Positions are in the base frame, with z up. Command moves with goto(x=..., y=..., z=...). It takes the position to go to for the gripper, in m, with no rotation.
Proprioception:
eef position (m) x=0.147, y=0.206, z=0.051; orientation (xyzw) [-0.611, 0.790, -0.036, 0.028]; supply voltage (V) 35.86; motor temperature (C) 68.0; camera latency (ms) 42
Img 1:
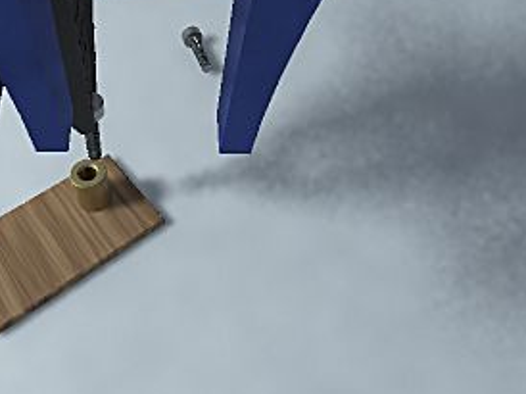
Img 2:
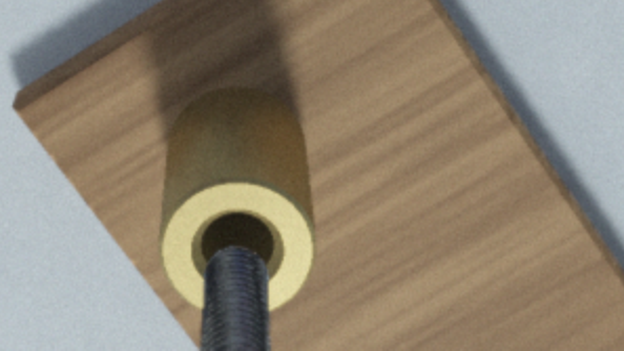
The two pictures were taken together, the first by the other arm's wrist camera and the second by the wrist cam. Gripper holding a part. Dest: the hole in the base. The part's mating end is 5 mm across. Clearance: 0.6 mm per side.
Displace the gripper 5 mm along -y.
goto(x=0.147, y=0.201, z=0.051)
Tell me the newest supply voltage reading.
35.86 V
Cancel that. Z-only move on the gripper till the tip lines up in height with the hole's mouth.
goto(x=0.147, y=0.206, z=0.042)
